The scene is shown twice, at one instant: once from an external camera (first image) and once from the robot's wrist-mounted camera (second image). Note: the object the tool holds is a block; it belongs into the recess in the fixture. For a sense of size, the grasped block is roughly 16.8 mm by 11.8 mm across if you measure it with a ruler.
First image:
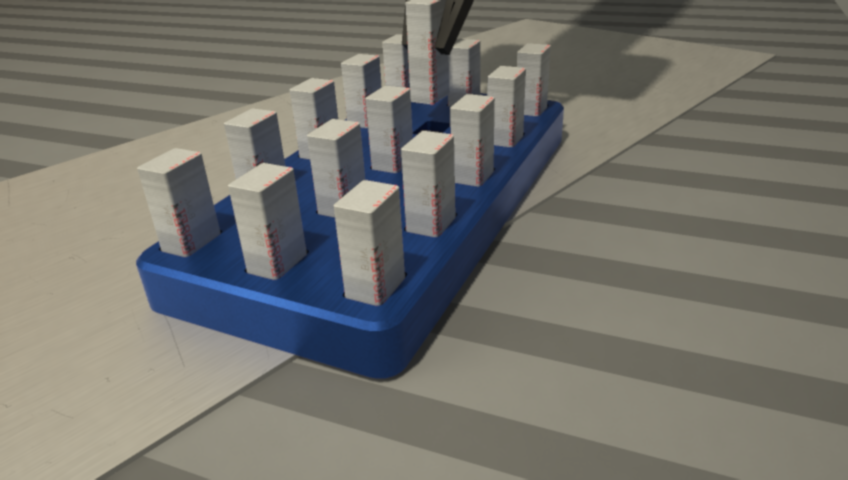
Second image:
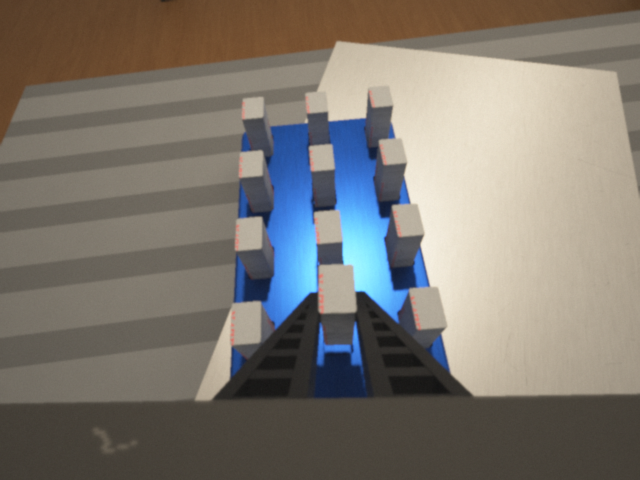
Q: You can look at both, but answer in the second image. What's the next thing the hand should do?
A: Turn the block 3 deg counterclockwise, as seen from its tail end. Then push it straight in.
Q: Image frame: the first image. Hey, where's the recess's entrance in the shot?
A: (432, 128)
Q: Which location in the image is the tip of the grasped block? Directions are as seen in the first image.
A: (430, 97)
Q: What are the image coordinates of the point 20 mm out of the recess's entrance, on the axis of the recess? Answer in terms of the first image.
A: (431, 86)
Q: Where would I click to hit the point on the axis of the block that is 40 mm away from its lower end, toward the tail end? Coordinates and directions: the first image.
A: (427, 5)
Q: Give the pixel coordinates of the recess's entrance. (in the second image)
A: (337, 334)
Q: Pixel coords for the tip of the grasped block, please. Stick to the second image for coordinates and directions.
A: (338, 325)
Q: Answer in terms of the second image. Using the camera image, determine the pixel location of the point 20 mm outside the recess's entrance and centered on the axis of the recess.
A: (336, 322)
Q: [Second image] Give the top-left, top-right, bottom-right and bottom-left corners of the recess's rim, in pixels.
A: (321, 316), (349, 314), (354, 354), (324, 356)
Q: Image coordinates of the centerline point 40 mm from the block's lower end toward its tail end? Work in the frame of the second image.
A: (336, 290)
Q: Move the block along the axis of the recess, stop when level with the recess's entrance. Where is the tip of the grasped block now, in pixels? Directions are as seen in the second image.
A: (338, 334)
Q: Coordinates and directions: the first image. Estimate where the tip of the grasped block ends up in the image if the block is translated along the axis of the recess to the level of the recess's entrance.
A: (431, 128)
